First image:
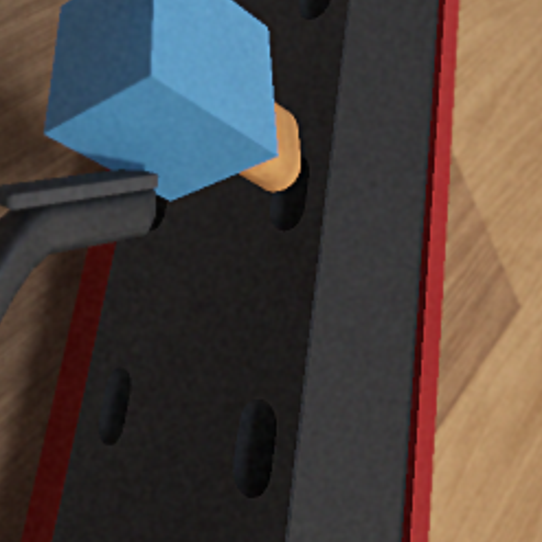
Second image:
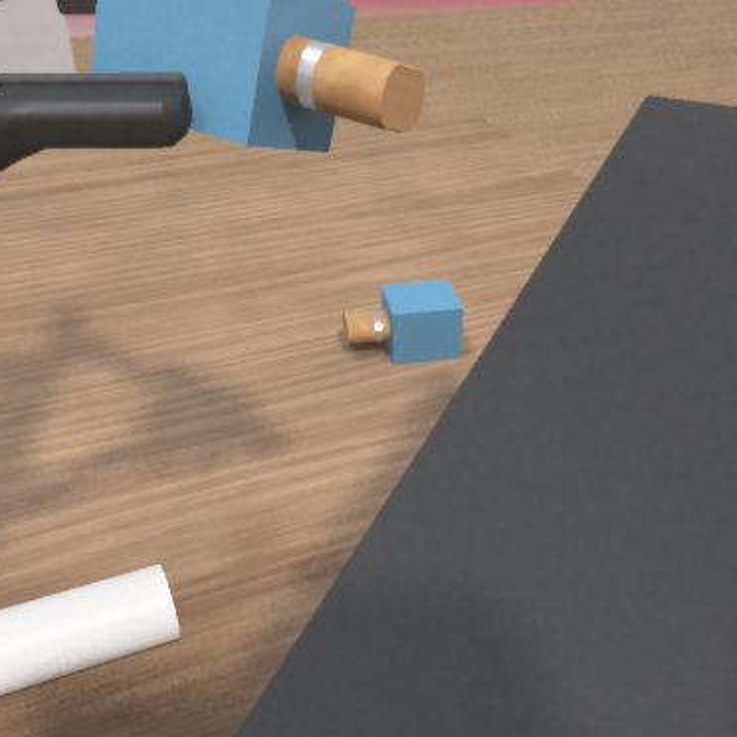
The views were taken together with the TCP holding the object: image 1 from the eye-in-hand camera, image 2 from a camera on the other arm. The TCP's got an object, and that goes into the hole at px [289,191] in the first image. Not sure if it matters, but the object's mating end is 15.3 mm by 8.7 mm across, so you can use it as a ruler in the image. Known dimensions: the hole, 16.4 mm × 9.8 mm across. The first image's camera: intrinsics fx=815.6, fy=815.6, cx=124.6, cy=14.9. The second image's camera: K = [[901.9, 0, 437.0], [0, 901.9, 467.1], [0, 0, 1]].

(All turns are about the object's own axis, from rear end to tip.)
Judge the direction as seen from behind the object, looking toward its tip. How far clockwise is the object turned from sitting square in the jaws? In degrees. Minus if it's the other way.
-30

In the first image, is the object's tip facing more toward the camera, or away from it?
Away

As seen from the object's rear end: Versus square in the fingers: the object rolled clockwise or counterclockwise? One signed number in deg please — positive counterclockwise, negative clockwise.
30
